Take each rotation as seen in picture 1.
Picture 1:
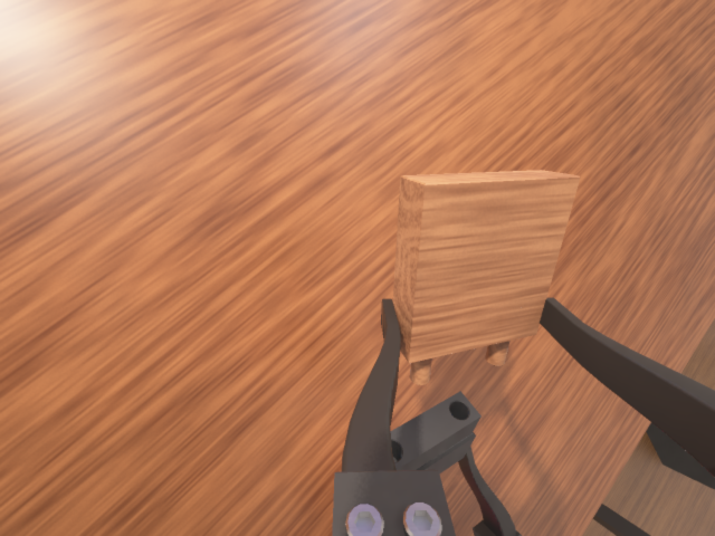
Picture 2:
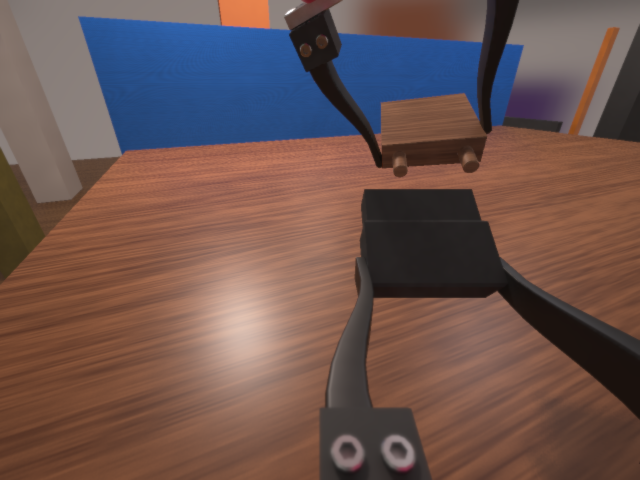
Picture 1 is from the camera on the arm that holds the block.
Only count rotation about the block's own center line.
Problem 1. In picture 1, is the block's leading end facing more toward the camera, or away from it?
Away
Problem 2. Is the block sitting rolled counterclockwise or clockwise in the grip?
Counterclockwise
